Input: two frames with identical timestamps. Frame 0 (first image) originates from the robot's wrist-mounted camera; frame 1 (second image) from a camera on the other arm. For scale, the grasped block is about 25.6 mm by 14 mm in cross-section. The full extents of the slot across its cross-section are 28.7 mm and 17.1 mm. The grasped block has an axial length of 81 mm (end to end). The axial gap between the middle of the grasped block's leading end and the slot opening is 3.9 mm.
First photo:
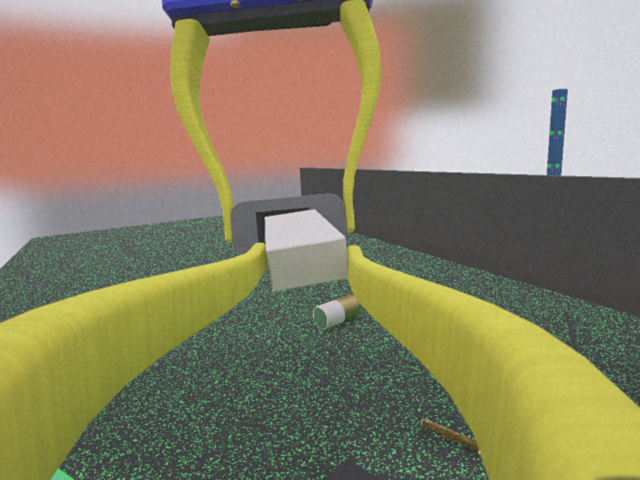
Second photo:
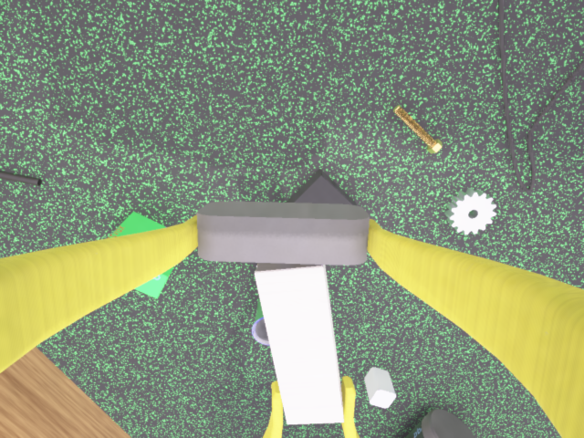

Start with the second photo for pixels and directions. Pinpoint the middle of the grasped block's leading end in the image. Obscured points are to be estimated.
[289, 259]
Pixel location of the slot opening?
[277, 250]
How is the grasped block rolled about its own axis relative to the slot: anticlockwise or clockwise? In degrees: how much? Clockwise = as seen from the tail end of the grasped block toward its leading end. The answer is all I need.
3° anticlockwise
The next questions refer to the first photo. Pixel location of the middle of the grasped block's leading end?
[292, 226]
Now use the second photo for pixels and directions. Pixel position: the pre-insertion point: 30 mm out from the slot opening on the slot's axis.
[276, 322]
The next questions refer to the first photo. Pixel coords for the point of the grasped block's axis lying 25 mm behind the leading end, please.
[295, 234]
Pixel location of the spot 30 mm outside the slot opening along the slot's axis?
[274, 225]
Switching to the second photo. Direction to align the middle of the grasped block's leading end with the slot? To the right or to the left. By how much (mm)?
5 mm left
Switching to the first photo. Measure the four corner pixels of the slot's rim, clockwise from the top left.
[255, 212], [309, 207], [312, 239], [258, 244]
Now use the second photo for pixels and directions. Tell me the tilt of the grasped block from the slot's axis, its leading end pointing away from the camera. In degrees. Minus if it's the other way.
-10
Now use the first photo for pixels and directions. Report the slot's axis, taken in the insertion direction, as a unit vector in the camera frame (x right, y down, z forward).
[0.05, -0.02, 1.00]
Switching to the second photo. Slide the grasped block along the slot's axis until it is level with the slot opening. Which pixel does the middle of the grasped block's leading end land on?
[289, 250]
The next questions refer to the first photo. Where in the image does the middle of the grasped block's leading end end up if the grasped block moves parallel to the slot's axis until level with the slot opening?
[292, 226]
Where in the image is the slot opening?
[283, 225]
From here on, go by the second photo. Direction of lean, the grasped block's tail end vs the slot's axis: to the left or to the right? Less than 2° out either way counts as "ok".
Right
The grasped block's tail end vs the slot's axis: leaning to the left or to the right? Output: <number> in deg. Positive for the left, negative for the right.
-10
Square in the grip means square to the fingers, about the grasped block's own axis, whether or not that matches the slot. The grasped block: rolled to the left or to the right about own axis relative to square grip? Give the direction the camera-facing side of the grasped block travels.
Left
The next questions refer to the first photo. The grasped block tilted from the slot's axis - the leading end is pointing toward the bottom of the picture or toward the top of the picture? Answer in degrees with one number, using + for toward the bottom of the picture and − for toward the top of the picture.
-9
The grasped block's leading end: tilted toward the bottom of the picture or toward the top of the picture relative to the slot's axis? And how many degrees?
9° up
